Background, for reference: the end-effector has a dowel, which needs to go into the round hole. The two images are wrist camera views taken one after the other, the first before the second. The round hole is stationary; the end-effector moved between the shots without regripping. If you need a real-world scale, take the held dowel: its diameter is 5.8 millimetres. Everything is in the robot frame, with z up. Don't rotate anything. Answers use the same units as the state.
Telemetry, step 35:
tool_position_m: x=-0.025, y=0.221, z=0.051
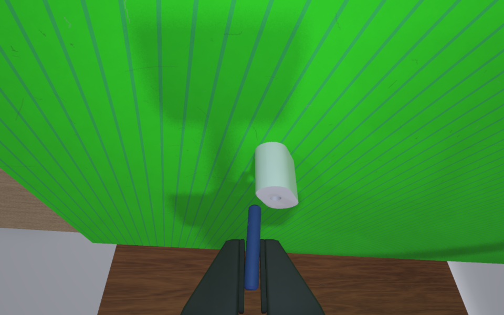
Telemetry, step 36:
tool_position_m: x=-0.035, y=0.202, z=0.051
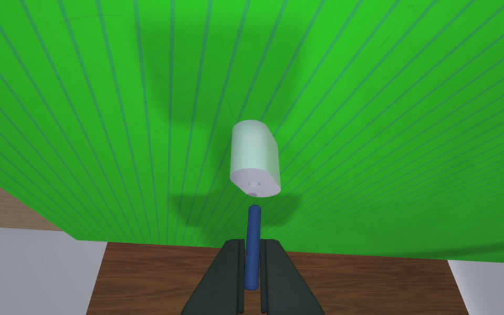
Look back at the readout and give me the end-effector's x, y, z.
x=-0.035, y=0.202, z=0.051
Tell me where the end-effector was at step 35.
x=-0.025, y=0.221, z=0.051
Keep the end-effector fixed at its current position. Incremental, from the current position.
x=0.000, y=0.000, z=0.000
